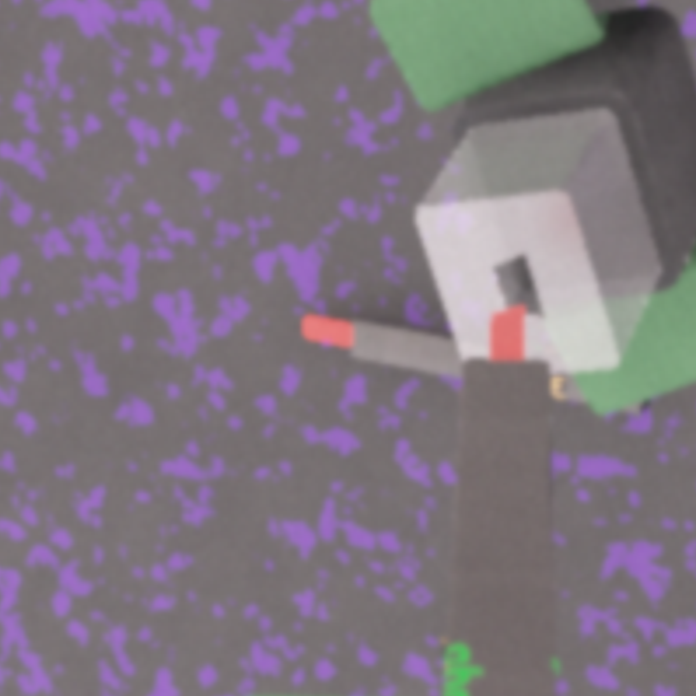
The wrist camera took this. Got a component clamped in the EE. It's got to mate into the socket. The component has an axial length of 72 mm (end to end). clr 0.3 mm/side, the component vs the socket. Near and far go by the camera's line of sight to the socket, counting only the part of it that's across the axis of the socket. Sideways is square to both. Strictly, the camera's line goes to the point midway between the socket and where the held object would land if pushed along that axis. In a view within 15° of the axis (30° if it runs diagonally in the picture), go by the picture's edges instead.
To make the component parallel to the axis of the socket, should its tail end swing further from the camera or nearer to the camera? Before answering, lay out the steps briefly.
Tip at [506, 327]
30 mm back along its center line: [502, 588]
If it were straight, that would be at [350, 617]
The difference has a component of 84.9 px nearer to the camera
At about 14.03 px/mm, that's 84.9 / 14.03 = 6.1 mm
Its tail end leans asin(6.1 / 30) = 12° that way, so its tip points further from the camera
Final answer: further
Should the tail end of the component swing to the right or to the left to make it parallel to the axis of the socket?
left
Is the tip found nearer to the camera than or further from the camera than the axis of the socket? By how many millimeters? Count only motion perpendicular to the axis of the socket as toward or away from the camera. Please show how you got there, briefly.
Tip at [506, 327], socket at [517, 287]
Gap along the axis ≈ 6.7 mm
Pushed straight in, it lands at [534, 276]
Its miss has a component of 18.5 px nearer to the camera
Scale that way ≈ 12.05 px/mm
Offset = 18.5 / 12.05 = 1.5 mm
Final answer: nearer, 1.5 mm
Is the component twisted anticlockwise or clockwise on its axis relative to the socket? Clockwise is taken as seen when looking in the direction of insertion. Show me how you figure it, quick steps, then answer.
Across its tip, its midline runs from [495, 327] to [518, 328]
Matched to the socket, that would run from [495, 330] to [518, 325]
So it's rolled about 17° clockwise
Final answer: clockwise
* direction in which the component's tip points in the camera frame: [0.07, -0.29, 0.95]
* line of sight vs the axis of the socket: 35°
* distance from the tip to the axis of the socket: 1.7 mm
